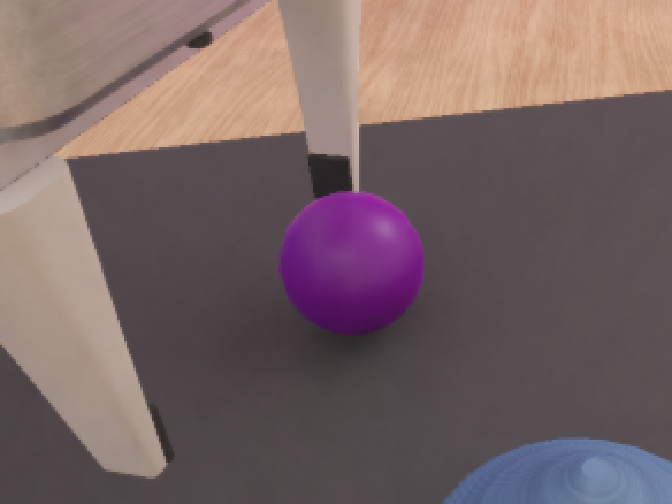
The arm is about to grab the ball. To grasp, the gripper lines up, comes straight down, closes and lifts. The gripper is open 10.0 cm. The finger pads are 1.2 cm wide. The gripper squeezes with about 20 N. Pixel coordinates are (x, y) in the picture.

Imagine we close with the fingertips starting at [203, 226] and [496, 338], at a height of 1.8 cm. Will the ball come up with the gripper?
Yes.
